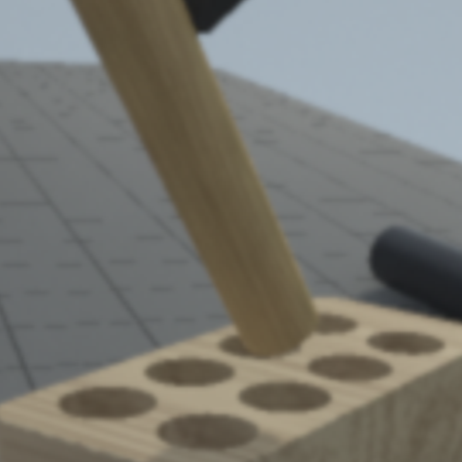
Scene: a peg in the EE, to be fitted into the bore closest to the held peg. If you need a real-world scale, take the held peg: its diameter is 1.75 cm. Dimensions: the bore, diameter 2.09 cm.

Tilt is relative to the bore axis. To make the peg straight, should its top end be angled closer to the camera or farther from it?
It should be angled farther from the camera.
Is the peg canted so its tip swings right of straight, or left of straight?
Right
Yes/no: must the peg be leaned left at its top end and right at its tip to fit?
no
